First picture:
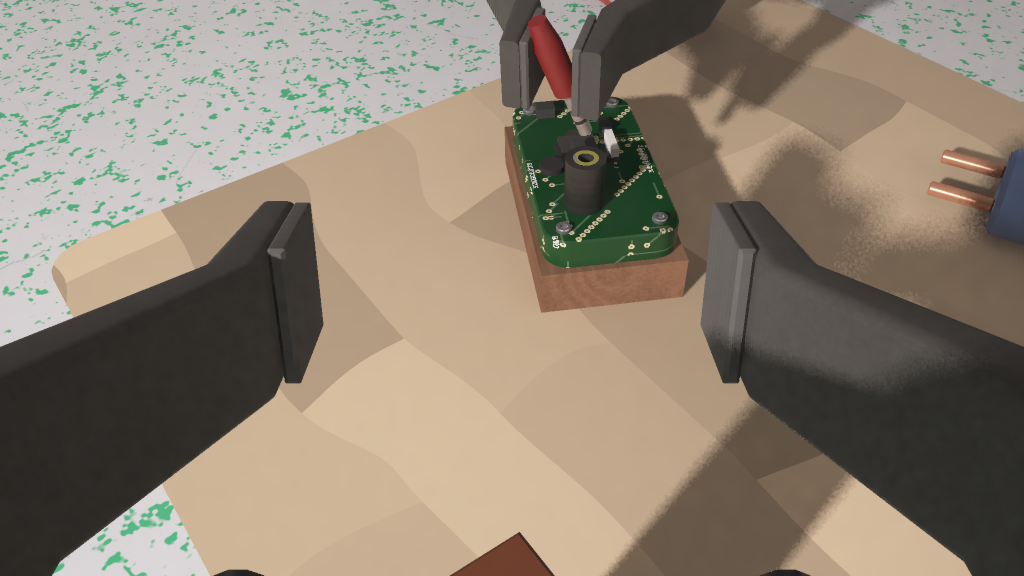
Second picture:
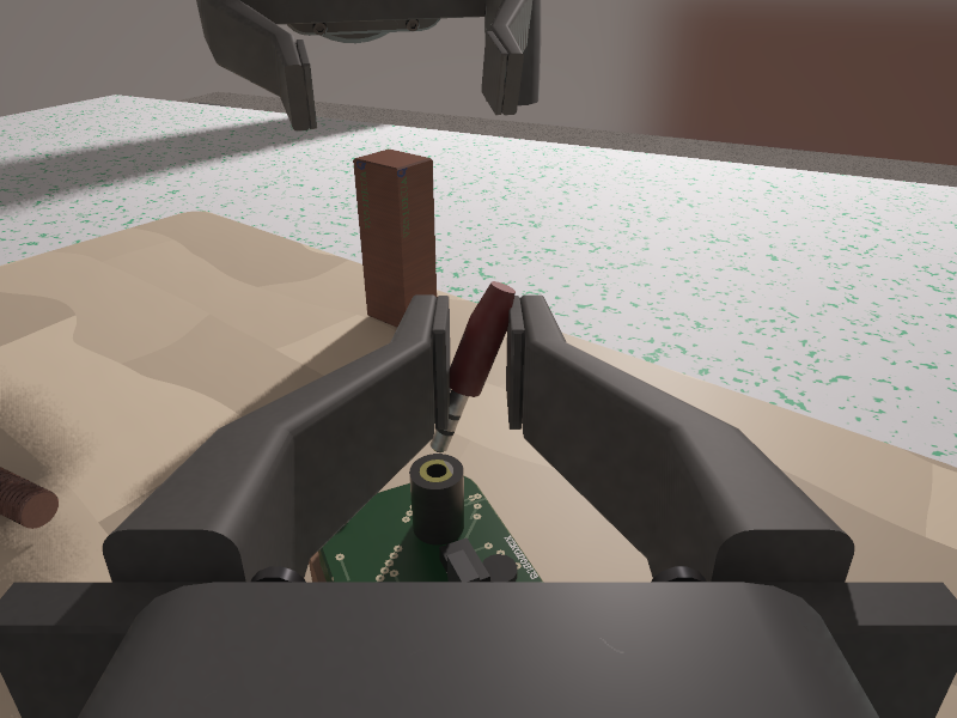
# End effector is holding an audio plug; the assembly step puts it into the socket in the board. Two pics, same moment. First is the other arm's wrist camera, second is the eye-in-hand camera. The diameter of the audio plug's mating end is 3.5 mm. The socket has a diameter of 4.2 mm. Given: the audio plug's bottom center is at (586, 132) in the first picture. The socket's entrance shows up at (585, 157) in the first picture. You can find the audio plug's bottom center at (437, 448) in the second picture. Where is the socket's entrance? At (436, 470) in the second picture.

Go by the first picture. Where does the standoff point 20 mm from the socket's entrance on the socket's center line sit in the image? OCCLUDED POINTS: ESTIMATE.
(589, 90)
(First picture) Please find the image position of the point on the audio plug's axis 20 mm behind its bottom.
(558, 70)
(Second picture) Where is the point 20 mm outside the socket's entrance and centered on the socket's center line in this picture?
(433, 386)
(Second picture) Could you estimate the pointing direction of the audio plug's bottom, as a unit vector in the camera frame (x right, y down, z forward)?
[-0.35, 0.86, 0.36]
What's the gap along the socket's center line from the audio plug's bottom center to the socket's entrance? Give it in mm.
7 mm
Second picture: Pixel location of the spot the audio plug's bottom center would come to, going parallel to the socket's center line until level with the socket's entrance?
(438, 475)
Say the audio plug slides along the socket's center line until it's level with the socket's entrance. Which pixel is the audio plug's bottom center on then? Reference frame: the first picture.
(585, 154)
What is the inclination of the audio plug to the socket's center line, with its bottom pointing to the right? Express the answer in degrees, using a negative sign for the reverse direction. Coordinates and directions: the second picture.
-21.1
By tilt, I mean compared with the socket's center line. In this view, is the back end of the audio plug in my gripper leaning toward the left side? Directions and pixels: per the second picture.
No
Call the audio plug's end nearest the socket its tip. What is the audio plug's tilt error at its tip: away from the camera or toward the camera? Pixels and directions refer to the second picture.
The tip is off by 7.1° toward the camera.
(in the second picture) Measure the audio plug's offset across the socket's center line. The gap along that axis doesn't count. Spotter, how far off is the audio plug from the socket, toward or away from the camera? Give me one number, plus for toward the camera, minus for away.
+1 mm
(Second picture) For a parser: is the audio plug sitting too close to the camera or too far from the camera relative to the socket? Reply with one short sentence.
It is too close to the camera.
